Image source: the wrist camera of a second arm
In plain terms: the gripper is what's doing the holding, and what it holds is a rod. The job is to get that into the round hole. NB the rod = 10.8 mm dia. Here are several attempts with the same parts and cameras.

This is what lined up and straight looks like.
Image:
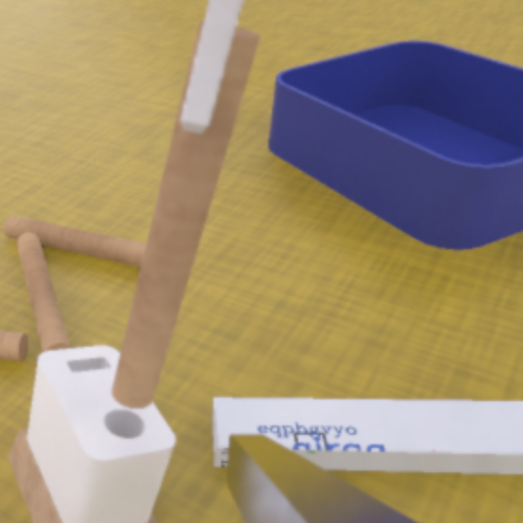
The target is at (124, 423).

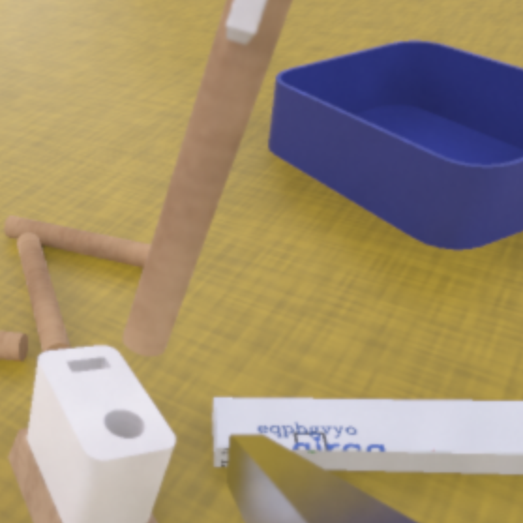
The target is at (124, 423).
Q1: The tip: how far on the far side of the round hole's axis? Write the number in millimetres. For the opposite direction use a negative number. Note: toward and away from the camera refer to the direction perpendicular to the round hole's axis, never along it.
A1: 3

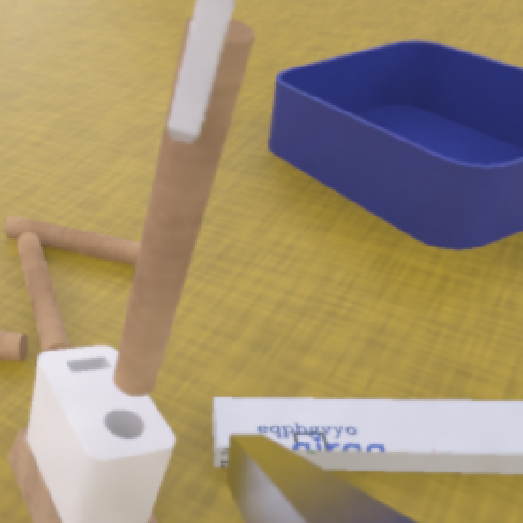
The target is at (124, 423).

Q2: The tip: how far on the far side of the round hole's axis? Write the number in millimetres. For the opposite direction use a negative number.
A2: 2

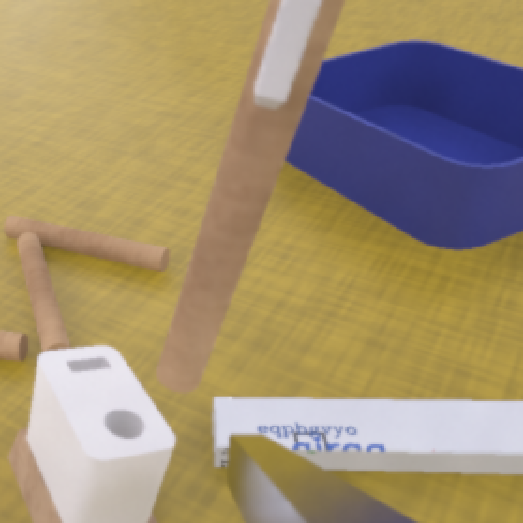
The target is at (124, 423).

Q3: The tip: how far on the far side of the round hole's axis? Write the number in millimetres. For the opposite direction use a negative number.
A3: 0
